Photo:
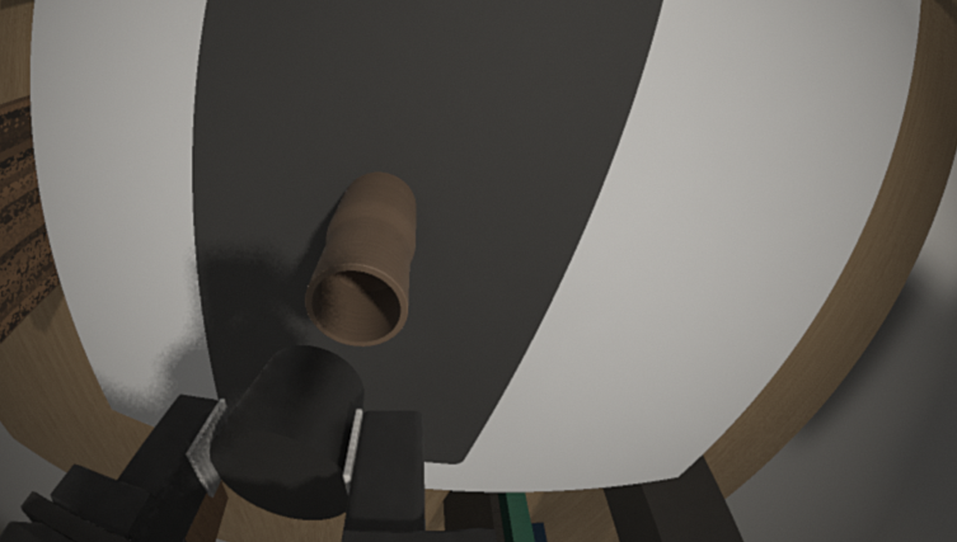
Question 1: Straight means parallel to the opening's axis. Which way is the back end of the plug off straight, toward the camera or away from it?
Toward the camera, by 8°.
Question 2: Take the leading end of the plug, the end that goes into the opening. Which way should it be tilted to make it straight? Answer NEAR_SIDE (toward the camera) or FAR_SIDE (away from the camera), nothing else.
NEAR_SIDE
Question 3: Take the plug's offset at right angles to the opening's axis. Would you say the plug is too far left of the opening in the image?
Yes
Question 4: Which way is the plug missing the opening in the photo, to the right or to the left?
It's missing it to the left.
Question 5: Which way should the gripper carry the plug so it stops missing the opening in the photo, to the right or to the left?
It should carry it to the right.
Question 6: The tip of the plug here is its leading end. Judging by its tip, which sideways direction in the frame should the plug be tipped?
Left
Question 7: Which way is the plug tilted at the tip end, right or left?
Right
